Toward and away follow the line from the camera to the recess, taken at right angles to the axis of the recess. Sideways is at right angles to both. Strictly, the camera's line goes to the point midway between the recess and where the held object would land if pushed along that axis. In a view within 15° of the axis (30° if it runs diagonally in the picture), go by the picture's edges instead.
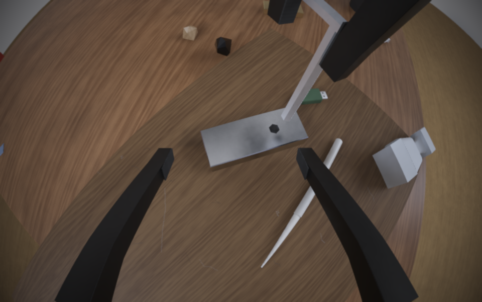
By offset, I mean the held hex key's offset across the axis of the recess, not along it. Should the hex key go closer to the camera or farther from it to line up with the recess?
Closer

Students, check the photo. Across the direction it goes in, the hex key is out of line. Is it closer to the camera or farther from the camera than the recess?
Farther

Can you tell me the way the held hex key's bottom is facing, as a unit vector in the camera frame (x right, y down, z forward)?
[-0.13, 0.37, 0.92]

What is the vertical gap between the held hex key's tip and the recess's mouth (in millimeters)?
17

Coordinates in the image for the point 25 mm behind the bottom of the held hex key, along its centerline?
x=299, y=94

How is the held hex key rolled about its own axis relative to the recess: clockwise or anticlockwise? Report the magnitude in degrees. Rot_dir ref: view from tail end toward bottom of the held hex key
5° anticlockwise

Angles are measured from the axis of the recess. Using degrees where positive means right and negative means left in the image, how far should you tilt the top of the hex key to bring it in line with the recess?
-5°

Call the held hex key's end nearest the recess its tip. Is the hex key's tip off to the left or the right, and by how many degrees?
The left, 5°

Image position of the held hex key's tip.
x=286, y=117

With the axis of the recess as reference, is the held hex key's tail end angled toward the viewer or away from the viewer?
Away

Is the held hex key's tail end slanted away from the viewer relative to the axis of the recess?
Yes

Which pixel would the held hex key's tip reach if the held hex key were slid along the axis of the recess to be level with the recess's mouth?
x=281, y=128

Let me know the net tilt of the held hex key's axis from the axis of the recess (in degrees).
7
